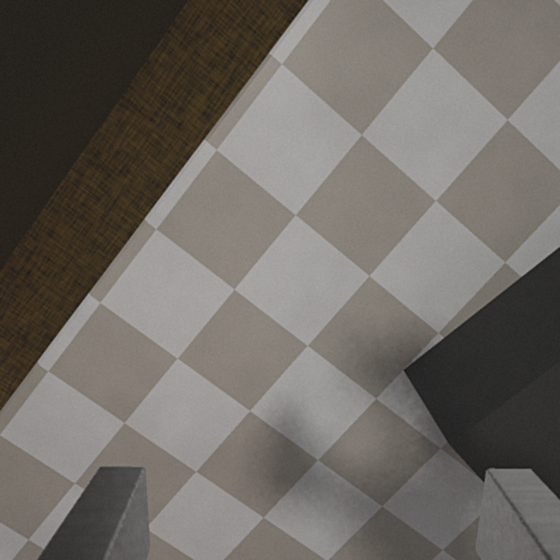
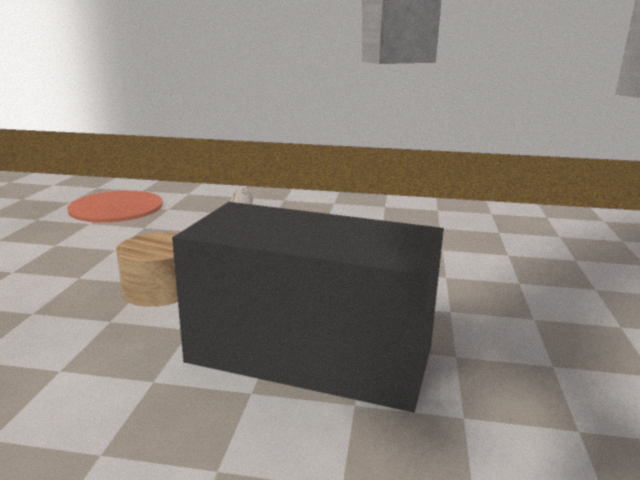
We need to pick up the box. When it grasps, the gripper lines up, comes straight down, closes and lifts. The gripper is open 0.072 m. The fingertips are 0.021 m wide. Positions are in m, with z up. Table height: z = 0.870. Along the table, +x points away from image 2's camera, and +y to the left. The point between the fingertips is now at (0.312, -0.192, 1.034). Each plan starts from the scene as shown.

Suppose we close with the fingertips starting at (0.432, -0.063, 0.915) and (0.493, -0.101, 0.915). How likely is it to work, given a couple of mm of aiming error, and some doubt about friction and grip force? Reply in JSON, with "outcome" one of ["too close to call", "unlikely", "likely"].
{"outcome": "unlikely"}

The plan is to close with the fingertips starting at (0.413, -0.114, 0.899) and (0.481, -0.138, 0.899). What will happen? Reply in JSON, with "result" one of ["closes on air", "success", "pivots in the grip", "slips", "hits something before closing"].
{"result": "success"}

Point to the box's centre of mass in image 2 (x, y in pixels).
(311, 296)

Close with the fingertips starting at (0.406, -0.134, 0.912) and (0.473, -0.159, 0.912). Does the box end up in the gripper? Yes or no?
Yes

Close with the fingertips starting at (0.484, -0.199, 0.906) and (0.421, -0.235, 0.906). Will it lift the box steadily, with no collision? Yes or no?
No

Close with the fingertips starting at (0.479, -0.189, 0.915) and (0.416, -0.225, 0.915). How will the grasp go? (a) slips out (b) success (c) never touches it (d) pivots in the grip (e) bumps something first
a
